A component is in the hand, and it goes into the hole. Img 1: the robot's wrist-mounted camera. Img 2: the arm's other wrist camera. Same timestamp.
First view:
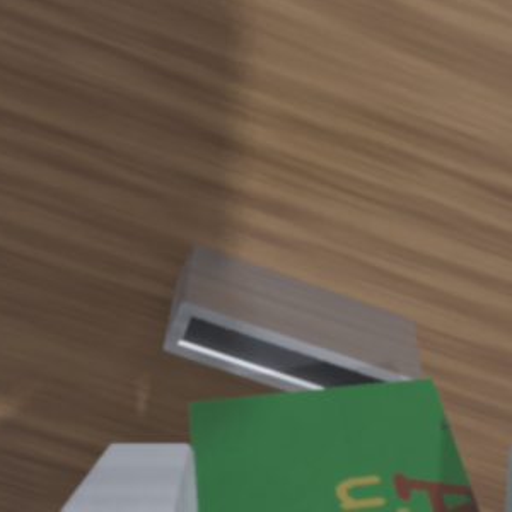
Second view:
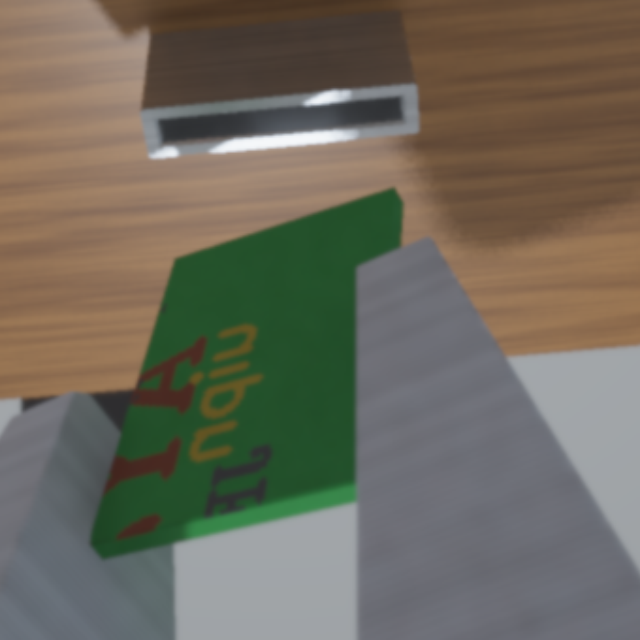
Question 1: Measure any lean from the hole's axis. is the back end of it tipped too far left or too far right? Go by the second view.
left
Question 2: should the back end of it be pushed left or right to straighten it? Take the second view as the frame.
right
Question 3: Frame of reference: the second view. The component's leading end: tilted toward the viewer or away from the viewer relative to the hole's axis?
Away
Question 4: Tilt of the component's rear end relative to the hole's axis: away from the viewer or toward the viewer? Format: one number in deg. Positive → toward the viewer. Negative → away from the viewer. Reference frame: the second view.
+2
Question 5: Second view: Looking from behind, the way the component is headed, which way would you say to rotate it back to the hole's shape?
Clockwise.
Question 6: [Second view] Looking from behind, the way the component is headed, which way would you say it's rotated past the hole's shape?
Counterclockwise.
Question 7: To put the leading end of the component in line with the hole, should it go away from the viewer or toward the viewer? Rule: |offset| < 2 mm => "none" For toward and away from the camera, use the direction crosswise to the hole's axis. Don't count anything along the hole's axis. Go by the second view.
Toward
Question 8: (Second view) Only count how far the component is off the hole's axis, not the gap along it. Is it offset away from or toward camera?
Away
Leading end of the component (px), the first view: (312,397)
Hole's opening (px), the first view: (295,366)
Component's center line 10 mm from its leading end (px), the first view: (327,468)
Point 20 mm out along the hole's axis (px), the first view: (294,484)
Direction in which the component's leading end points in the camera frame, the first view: [-0.16, -0.42, 0.89]
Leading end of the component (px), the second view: (285,230)
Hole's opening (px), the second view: (280,121)
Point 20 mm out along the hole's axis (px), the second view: (286,262)
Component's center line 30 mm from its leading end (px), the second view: (233,499)
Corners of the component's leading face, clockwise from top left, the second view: (175,256), (394,185), (404,201), (185,271)
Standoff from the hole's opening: 1.2 cm
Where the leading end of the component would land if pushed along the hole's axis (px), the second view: (282,153)
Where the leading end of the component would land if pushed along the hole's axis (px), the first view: (311,336)
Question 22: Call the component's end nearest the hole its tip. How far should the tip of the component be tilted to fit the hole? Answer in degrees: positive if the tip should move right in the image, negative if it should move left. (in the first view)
+7°
